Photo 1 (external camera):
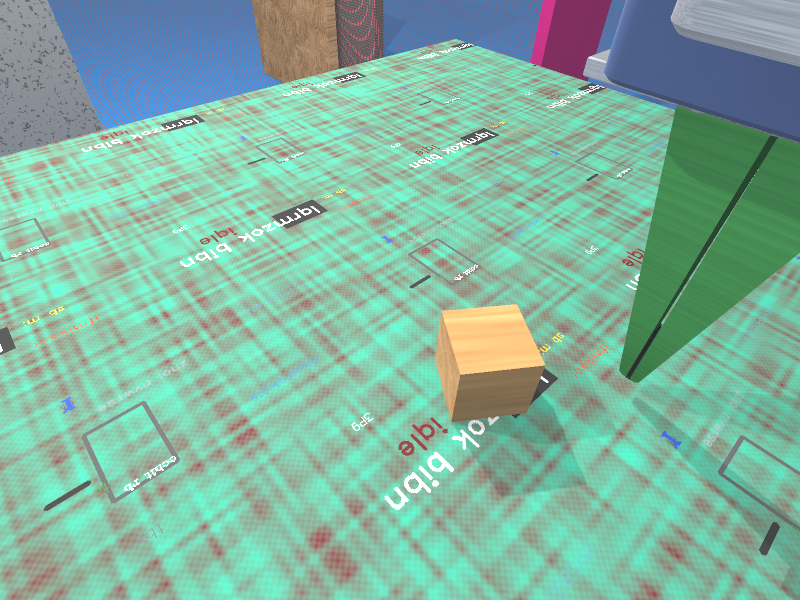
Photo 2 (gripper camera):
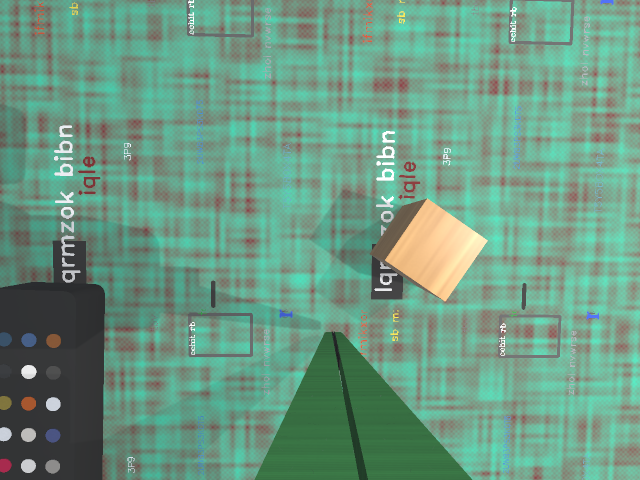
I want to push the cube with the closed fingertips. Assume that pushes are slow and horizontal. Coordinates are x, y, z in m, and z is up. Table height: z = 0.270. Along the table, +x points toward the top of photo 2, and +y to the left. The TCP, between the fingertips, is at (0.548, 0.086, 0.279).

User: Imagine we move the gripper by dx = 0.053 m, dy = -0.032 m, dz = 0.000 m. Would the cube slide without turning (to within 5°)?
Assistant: No
